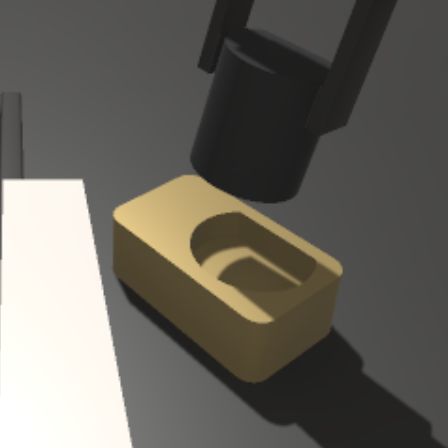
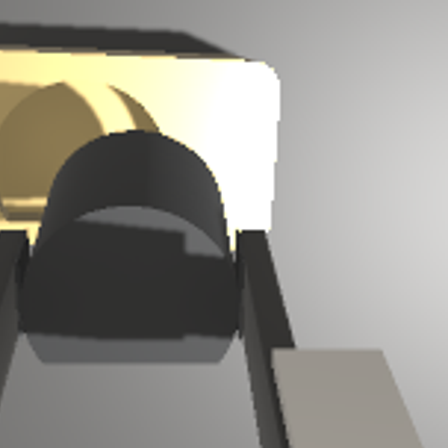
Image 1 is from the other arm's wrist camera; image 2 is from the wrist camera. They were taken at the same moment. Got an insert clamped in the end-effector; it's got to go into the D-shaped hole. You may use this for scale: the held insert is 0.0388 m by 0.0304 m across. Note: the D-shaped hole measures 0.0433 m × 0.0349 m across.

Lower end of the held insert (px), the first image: (244, 169)
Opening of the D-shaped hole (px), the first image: (251, 249)
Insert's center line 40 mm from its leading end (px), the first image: (278, 70)
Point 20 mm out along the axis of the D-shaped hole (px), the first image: (257, 203)
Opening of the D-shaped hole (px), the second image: (79, 170)
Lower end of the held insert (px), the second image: (135, 215)
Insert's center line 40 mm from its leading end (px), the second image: (130, 293)
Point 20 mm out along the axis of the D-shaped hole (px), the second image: (83, 184)
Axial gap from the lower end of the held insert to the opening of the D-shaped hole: 26 mm
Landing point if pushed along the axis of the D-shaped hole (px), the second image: (125, 193)
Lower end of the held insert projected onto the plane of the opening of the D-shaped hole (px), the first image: (237, 227)
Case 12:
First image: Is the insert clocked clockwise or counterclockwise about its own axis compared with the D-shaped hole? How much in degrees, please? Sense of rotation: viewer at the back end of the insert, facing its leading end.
Counterclockwise, 3°
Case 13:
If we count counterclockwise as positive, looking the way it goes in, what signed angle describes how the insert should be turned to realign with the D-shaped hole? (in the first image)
-3°
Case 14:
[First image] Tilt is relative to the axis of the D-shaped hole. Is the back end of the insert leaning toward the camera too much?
No
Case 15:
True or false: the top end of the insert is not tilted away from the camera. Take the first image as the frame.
False
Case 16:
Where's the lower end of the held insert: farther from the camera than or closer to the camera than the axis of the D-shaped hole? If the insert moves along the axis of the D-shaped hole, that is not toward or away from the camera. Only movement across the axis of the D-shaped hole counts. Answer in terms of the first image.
Farther
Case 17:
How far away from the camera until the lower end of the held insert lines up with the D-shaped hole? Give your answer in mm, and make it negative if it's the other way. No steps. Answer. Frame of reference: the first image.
-11
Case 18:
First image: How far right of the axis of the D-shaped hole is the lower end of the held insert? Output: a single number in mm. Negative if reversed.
-6
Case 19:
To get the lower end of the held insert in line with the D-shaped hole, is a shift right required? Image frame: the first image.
Yes
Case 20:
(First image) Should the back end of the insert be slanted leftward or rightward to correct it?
It should be slanted leftward.
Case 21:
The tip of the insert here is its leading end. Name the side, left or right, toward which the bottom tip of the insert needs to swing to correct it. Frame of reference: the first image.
right
